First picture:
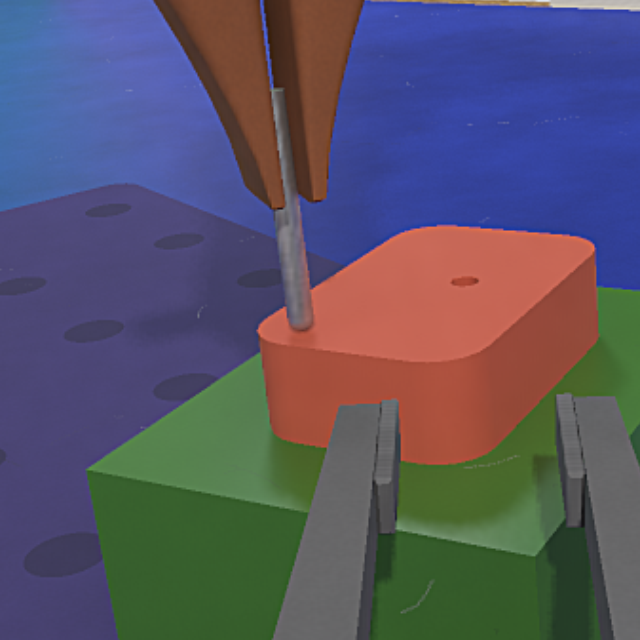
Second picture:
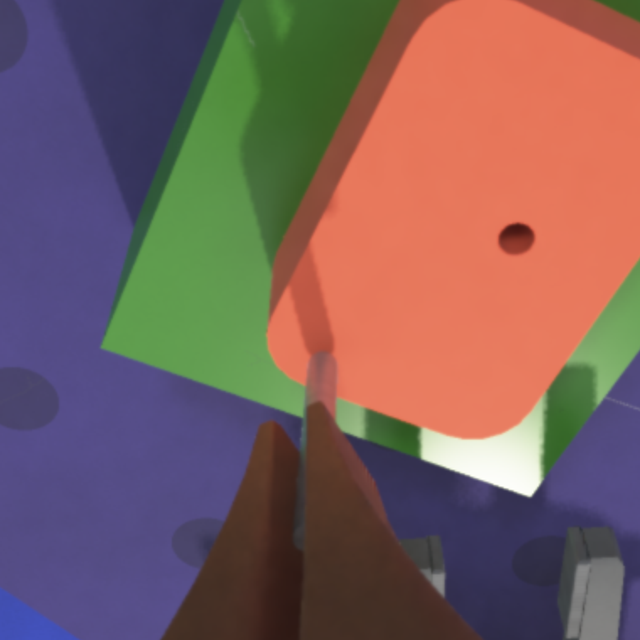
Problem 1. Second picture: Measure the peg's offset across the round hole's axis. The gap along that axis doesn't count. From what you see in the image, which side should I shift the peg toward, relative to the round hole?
The right
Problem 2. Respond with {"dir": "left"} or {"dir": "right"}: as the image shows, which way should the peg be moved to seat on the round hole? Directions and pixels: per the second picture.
{"dir": "right"}
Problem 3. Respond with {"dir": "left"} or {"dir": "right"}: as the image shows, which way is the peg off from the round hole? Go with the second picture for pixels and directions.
{"dir": "left"}
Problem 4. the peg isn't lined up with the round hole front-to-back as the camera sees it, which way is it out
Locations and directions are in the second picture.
back, away from the camera
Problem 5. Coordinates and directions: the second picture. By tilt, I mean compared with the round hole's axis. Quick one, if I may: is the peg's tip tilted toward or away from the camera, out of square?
Away
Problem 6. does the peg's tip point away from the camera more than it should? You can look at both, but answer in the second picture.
yes
